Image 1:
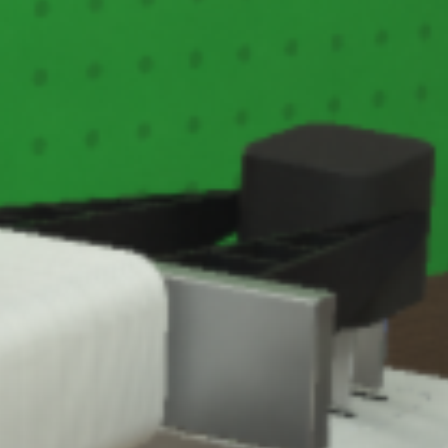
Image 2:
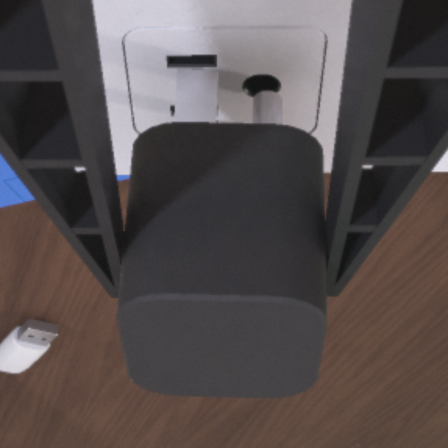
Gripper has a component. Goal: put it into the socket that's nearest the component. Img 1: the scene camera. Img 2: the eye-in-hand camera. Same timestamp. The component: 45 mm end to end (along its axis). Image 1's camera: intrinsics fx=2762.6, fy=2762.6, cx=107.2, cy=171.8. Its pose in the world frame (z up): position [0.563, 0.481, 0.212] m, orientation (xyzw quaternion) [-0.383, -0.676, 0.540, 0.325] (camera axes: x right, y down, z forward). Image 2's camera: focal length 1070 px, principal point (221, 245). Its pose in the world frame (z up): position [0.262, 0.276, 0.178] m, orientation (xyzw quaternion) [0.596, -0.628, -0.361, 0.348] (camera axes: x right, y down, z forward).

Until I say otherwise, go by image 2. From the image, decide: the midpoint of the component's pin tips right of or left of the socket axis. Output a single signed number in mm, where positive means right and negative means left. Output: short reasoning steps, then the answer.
Leading end at (231, 97), socket at (224, 86)
Gap along the axis ≈ 1.5 mm
Pushed straight in, it lands at (230, 89)
Its miss has a component of 5.9 px right
Scale that way ≈ 6.22 px/mm
Offset = 5.9 / 6.22 = 0.9 mm
Answer: 0.9
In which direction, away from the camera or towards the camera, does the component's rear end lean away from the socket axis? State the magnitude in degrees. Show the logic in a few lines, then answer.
If it were straight, the component would be seen about 52° from end-on
It's seen about 51° from end-on
Its rear end leans 52 - 51 = 1° towards the camera, so its leading end points away from the camera
Answer: towards, 1°
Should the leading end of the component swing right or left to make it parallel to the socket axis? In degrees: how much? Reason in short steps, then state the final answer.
Leading end at (231, 97)
30 mm back along its center line: (225, 258)
If it were straight, that would be at (233, 260)
The difference has a component of 7.8 px left
At about 6.84 px/mm, that's 7.8 / 6.84 = 1.1 mm
Its rear end leans asin(1.1 / 30) = 2° that way, so its leading end points right
Answer: left, 2°
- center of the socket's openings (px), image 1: (325, 398)
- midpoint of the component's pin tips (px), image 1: (323, 389)
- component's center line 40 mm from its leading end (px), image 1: (338, 174)
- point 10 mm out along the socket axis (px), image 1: (328, 345)
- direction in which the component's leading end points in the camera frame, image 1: [-0.05, 0.97, 0.25]
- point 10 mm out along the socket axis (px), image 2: (225, 137)
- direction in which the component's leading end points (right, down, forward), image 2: [0.03, -0.85, 0.52]
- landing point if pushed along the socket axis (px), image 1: (323, 396)
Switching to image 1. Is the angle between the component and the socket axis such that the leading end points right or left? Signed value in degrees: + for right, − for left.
-1
